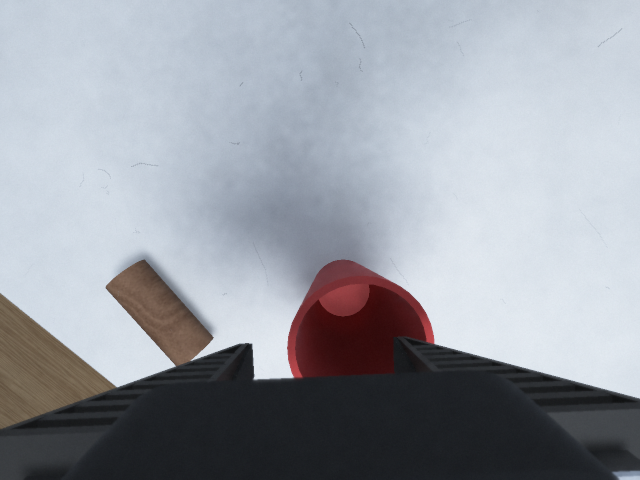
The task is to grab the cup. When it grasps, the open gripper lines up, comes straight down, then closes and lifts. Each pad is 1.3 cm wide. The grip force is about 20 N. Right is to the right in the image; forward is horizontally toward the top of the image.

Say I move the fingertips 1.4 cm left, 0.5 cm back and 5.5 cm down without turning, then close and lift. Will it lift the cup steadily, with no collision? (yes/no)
yes

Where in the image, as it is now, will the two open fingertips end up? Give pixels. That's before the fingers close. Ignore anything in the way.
(245, 324) and (344, 320)

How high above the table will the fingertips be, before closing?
8.1 cm
